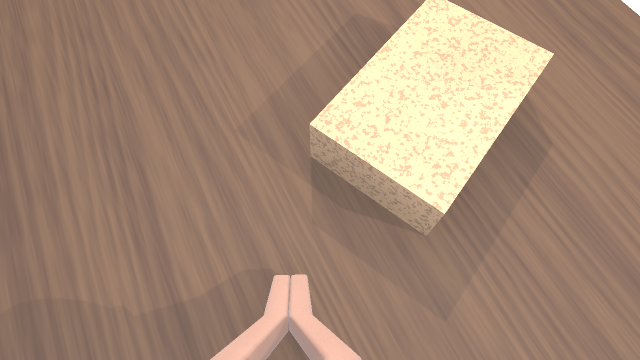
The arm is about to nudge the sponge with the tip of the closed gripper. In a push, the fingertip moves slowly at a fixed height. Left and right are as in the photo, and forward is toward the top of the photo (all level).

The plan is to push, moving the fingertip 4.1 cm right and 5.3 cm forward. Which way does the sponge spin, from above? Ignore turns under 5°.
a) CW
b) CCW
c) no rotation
c

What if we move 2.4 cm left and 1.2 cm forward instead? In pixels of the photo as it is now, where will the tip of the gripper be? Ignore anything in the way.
(233, 255)

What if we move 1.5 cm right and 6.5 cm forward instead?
(327, 142)
